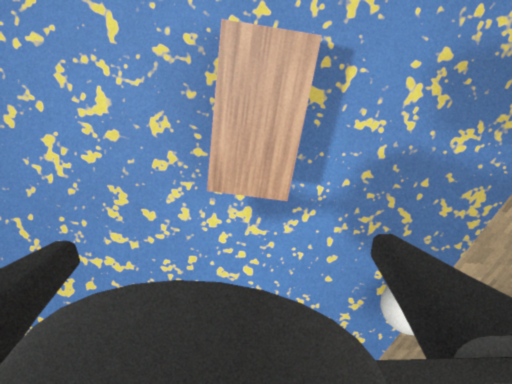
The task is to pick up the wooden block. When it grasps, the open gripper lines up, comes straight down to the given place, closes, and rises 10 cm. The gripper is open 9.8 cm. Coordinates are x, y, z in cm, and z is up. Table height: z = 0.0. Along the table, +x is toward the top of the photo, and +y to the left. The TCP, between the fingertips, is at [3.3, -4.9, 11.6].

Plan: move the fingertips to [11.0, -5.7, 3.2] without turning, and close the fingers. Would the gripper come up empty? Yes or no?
Yes

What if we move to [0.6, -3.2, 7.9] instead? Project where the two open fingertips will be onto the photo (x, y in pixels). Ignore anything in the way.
[97, 253] and [301, 249]
